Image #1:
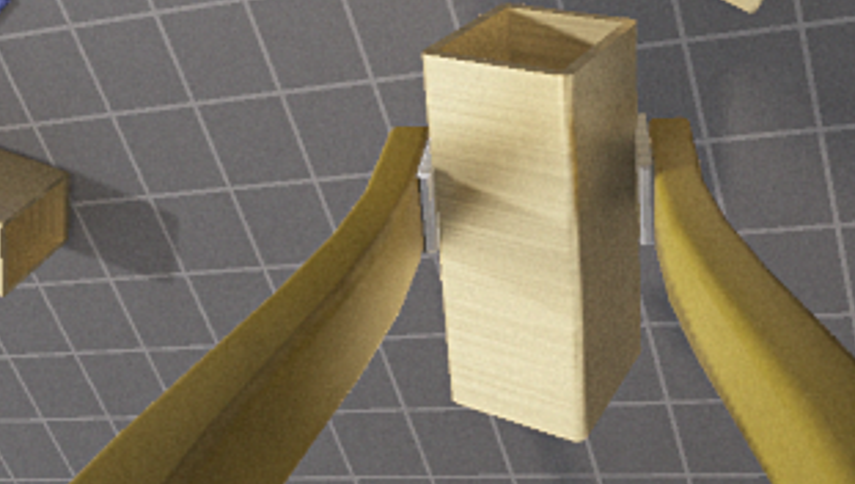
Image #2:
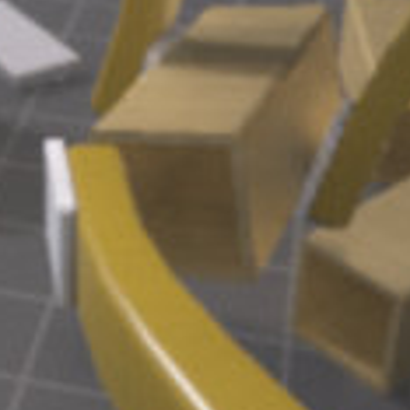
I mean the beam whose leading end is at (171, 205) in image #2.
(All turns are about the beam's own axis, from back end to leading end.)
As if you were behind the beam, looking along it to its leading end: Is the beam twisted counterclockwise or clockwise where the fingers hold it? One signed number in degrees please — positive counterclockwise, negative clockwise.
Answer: -26

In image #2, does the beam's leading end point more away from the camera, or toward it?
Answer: toward

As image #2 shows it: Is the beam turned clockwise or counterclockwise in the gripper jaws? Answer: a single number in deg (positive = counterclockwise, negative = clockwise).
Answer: 26

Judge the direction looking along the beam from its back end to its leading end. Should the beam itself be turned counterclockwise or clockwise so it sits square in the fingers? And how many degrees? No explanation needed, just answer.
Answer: counterclockwise, 26°
